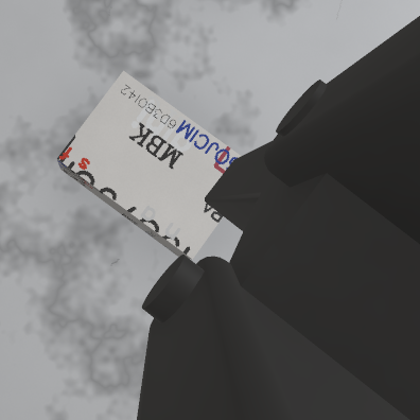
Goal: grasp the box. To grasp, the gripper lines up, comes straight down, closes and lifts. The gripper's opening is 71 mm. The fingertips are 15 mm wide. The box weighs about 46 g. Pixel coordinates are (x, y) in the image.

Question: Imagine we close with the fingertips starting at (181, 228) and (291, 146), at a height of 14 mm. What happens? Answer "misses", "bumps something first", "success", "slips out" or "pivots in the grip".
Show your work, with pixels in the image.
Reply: Way in: a finger hits the box at (201, 242).
Answer: bumps something first
